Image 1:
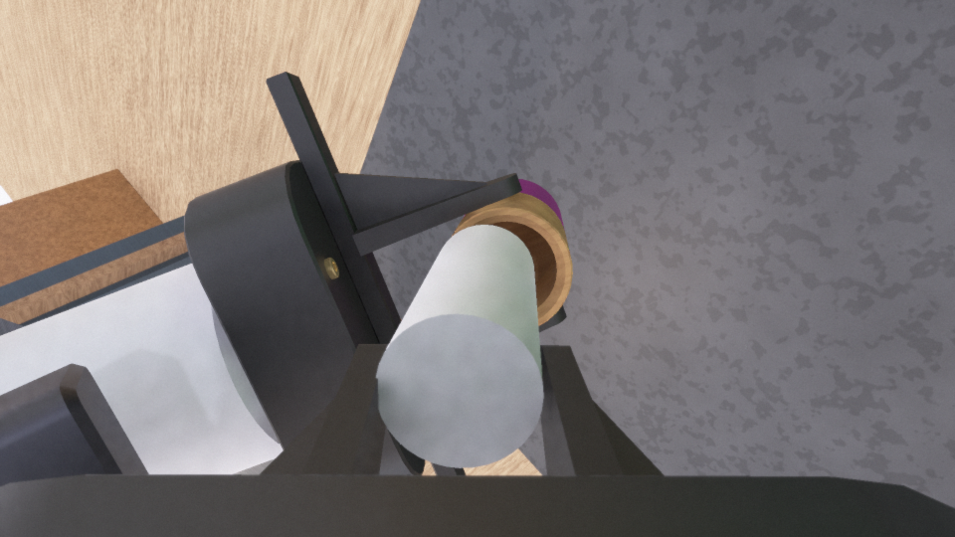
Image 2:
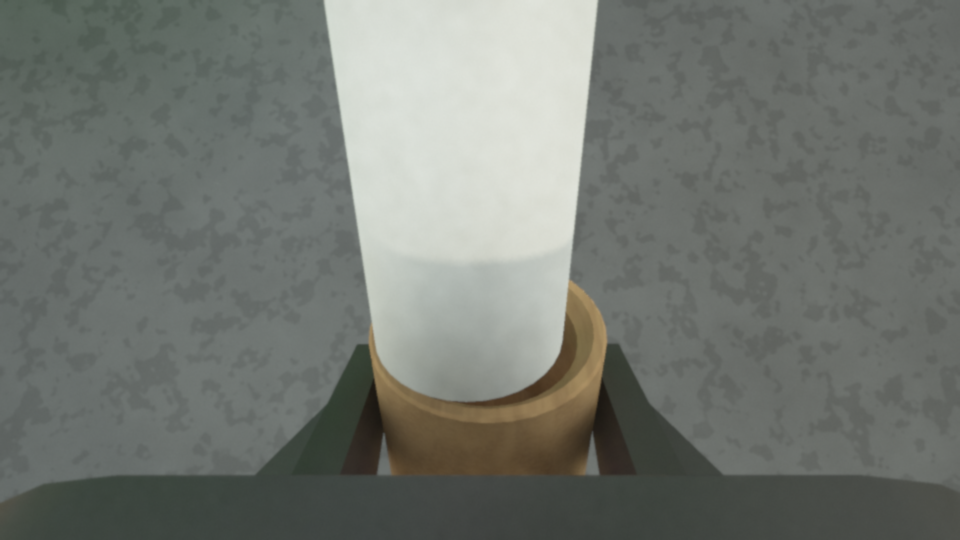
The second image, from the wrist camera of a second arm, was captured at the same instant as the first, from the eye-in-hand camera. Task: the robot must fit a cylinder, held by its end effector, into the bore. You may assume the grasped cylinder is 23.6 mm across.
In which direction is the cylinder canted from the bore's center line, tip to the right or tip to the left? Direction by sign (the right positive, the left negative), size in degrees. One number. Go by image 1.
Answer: -1

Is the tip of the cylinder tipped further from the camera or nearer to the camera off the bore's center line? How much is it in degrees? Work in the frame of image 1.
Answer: 0°

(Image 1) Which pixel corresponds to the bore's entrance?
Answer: [506, 272]

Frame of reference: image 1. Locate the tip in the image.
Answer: [484, 273]

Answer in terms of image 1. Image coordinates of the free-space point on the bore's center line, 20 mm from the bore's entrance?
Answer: [502, 298]

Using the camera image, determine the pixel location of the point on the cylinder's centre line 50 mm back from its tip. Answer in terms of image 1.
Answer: [466, 358]

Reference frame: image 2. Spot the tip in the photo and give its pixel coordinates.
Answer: [468, 330]

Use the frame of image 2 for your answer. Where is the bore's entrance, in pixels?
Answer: [487, 325]

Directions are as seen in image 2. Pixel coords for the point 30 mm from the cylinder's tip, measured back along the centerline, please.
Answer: [463, 100]

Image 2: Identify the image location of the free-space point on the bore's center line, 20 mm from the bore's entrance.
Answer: [486, 198]

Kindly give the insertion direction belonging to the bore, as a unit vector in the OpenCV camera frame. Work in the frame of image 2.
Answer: [0.01, 0.79, 0.61]

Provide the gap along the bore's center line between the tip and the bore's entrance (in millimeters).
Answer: 3.3 mm

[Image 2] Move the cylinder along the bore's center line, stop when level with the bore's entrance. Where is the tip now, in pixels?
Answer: [469, 348]

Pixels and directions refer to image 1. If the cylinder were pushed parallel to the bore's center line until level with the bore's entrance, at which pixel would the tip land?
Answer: [486, 269]

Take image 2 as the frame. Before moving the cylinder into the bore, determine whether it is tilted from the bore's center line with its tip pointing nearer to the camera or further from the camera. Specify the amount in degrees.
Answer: nearer, 1°
